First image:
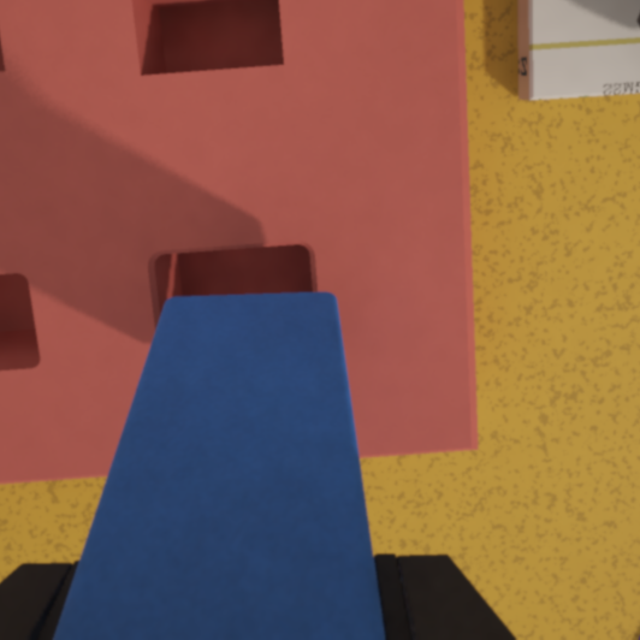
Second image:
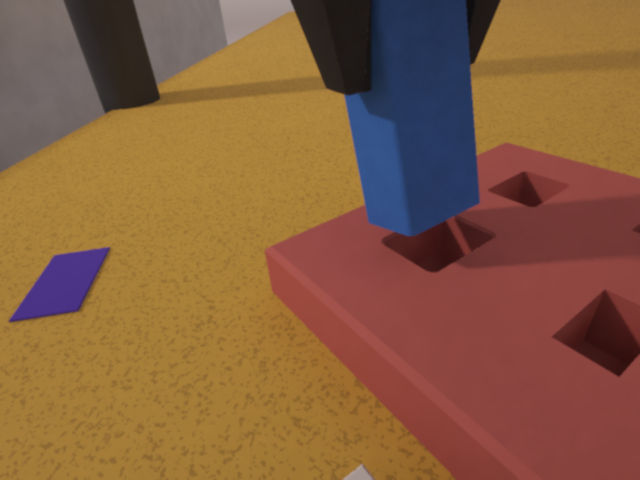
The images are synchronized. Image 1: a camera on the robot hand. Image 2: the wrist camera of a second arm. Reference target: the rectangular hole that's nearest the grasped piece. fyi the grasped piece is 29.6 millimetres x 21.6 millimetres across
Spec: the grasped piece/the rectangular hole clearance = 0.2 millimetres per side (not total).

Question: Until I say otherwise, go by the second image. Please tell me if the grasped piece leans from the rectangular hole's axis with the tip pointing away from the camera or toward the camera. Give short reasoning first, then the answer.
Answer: If it were straight, the grasped piece would be seen about 60° from end-on
It's seen about 69° from end-on
Its tail end leans 69 - 60 = 9° away from the camera, so its tip points toward the camera
So: Toward

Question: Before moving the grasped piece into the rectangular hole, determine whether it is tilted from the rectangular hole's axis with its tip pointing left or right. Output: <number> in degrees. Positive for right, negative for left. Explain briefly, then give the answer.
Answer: Tip at [422, 212]
50 mm back along its center line: [400, 41]
If it were straight, that would be at [437, 37]
The difference has a component of 38.2 px left
At about 3.97 px/mm, that's 38.2 / 3.97 = 9.6 mm
Its tail end leans asin(9.6 / 50) = 11° that way, so its tip points right
So: 11

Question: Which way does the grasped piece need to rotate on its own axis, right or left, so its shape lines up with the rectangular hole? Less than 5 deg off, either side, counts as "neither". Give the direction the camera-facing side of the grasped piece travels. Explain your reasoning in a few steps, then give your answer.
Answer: Across its tip, its midline runs from [387, 229] to [455, 196]
Matched to the rectangular hole, that would run from [389, 229] to [453, 196]
So it's rolled about 3° left
So: neither

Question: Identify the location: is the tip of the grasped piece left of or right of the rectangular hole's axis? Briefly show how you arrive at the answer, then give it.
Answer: Tip at [422, 212], rectangular hole at [438, 237]
Gap along the axis ≈ 9.7 mm
Pushed straight in, it lands at [420, 237]
Its miss has a component of 17.1 px left
Scale that way ≈ 3.14 px/mm
Offset = 17.1 / 3.14 = 5.4 mm
So: Left
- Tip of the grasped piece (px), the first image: [253, 345]
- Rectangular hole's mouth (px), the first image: [235, 305]
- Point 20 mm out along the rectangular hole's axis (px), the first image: [220, 355]
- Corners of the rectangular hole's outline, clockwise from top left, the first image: [151, 256], [309, 244], [317, 353], [164, 365]
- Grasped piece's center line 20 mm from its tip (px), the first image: [246, 438]
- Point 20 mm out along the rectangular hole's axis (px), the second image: [444, 182]
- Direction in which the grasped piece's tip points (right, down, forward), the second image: [0.22, 0.90, 0.38]
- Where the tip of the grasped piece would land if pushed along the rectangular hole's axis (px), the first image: [258, 322]
